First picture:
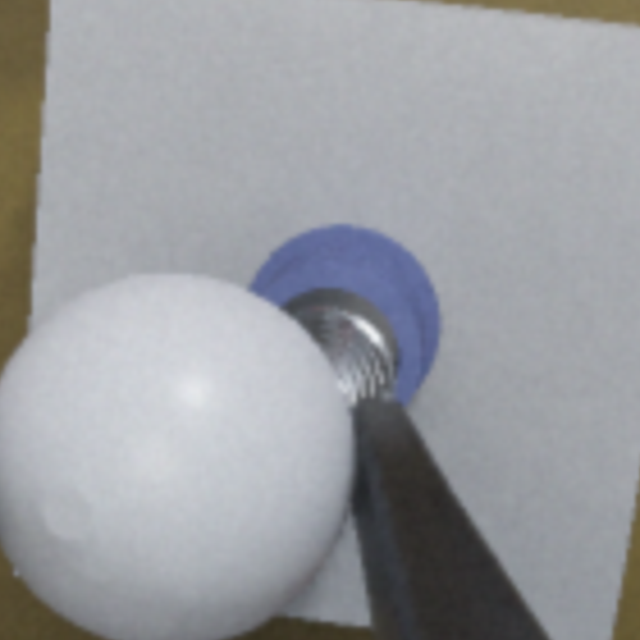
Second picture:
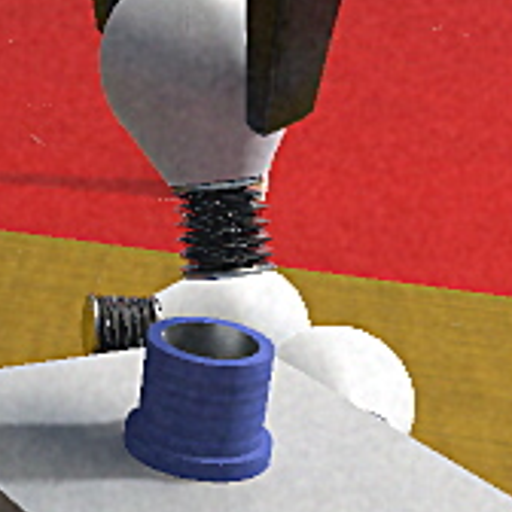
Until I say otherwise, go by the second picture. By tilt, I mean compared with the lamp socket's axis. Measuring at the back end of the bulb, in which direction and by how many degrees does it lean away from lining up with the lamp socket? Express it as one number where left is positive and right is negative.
+14°
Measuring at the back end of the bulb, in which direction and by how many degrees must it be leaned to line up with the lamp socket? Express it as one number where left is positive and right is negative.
-14°
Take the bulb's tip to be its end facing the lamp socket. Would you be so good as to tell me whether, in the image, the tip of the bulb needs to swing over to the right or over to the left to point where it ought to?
It needs to swing 14° over to the left.
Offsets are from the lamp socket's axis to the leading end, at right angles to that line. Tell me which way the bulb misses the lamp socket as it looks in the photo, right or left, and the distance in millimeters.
Right, 1.5 millimeters
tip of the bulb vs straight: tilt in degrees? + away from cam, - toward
-14°
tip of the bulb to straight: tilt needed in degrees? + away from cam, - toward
+14°
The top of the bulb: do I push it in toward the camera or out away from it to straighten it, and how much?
In toward the camera, 14 degrees
